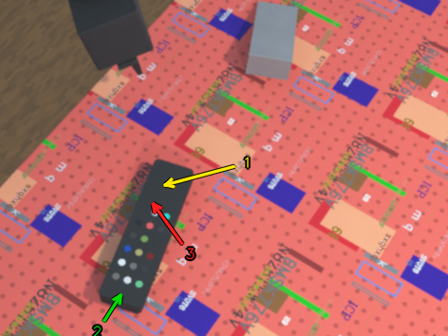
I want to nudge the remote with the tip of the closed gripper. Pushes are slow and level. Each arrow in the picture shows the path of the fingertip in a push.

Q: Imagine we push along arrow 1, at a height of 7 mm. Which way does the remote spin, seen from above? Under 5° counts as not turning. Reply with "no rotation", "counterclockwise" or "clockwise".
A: counterclockwise
